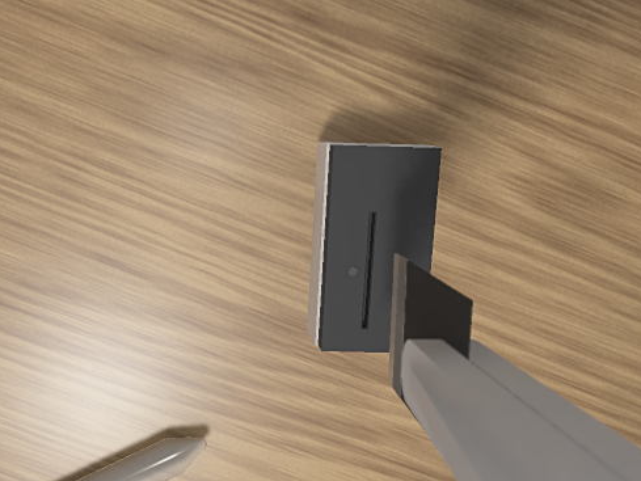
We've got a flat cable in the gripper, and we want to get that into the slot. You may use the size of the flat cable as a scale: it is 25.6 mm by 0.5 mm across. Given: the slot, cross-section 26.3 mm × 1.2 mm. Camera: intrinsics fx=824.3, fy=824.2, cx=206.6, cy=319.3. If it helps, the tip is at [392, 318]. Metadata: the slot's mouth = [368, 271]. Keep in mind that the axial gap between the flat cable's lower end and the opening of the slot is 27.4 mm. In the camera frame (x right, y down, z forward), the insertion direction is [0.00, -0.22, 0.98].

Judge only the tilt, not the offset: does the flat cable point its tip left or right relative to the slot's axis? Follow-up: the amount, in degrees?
0°
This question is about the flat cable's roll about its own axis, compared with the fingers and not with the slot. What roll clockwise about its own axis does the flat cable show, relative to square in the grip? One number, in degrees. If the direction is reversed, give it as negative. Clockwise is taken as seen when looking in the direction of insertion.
0
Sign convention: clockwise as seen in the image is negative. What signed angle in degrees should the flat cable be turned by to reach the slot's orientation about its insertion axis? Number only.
-2
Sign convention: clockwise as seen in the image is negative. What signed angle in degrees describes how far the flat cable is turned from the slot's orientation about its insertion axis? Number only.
2
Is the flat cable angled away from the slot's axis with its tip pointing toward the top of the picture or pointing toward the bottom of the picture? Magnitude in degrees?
0°
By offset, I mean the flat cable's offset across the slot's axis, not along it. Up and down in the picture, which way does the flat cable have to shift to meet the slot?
Up
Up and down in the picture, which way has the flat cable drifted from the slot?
Down
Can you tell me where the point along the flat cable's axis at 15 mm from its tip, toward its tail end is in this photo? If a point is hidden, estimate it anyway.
[411, 336]
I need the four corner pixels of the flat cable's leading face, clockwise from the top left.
[394, 255], [397, 255], [390, 379], [388, 379]
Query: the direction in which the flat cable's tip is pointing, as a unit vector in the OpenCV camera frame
[0.00, -0.22, 0.98]
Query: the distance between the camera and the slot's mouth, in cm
18.9 cm
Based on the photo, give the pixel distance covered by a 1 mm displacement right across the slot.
4.4
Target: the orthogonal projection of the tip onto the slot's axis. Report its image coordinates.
[396, 294]
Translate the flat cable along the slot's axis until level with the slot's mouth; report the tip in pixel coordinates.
[365, 292]
